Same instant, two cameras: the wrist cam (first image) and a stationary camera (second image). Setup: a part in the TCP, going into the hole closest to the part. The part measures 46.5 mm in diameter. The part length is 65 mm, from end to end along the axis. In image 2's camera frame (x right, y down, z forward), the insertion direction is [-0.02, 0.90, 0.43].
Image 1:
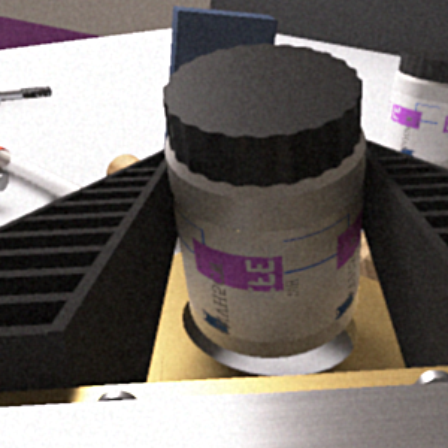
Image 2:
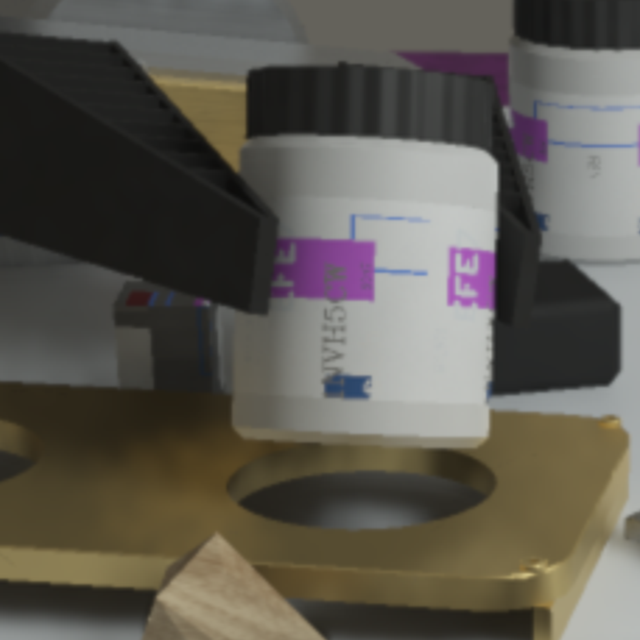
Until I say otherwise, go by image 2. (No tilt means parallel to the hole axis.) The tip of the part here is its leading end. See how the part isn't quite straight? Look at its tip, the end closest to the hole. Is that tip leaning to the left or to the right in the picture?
Left
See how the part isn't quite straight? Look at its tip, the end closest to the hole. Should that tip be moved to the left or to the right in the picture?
Right
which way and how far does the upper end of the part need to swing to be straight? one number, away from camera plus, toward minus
-17°
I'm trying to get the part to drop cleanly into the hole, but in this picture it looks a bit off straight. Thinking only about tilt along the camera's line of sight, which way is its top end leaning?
Away from the camera
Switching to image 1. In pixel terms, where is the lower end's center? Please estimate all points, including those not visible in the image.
(274, 295)
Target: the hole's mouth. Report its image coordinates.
(270, 319)
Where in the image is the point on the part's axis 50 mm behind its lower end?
(265, 143)
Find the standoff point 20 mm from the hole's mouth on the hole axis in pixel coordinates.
(279, 256)
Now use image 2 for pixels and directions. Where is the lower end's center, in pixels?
(360, 442)
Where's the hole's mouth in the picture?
(362, 483)
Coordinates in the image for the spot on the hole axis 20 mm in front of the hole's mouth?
(358, 378)
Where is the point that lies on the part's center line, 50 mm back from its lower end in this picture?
(368, 165)
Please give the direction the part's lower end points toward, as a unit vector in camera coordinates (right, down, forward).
[-0.05, 0.99, 0.13]
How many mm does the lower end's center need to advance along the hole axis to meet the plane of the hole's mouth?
7.9 mm
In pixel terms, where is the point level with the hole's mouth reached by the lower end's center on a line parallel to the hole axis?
(361, 483)
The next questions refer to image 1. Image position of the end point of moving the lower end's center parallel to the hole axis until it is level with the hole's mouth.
(270, 319)
